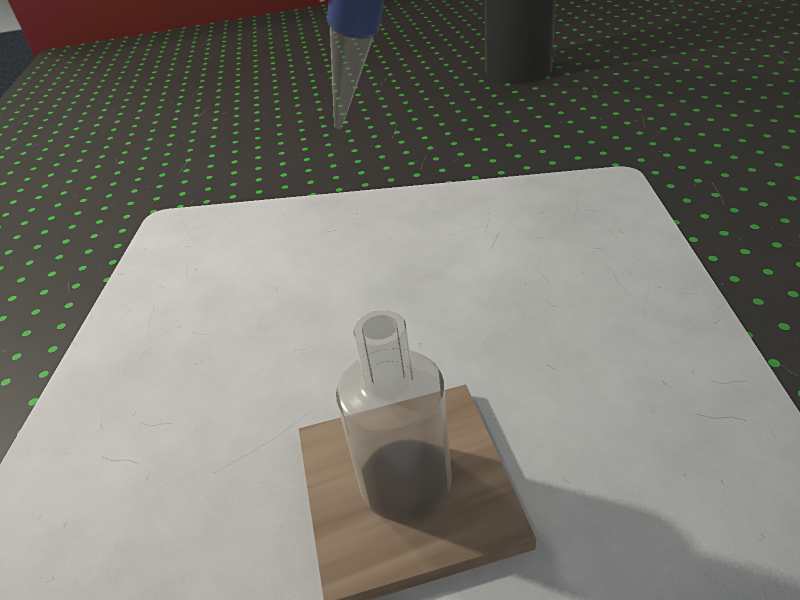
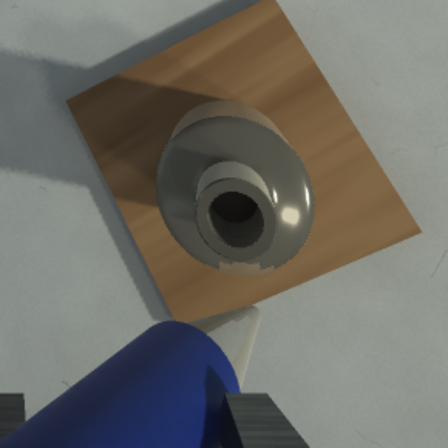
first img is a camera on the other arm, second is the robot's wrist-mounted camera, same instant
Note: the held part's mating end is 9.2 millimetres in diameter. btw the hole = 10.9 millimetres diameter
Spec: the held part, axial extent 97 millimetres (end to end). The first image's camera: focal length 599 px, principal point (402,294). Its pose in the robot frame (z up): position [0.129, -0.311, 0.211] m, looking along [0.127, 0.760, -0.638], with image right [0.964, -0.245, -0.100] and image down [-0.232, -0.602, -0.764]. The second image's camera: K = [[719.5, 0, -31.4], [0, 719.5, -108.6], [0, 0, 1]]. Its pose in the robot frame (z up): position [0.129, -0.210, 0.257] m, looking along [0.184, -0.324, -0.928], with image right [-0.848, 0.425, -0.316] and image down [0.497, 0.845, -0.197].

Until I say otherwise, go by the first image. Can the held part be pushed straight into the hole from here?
Not yet. Tilt the held part's rear end 17° left and 7° to the far side, pivoting on its tip. Shift the held part 1.7 mm right and 2.8 mm to the far side. Then push it straight in.
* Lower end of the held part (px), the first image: (338,126)
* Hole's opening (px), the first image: (379,327)
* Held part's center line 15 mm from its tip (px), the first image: (347,63)
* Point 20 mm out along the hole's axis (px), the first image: (370,275)
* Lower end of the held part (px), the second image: (253,313)
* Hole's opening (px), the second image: (235,219)
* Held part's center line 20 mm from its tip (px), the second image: (196,370)
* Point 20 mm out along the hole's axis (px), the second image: (238,244)
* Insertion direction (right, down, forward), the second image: [0.32, 0.20, 0.93]
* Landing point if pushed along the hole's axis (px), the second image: (237,203)
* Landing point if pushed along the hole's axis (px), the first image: (375,334)
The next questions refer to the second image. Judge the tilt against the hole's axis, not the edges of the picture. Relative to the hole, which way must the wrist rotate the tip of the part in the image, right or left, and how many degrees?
Left, 18 degrees
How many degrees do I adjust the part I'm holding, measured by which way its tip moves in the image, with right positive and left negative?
-18°
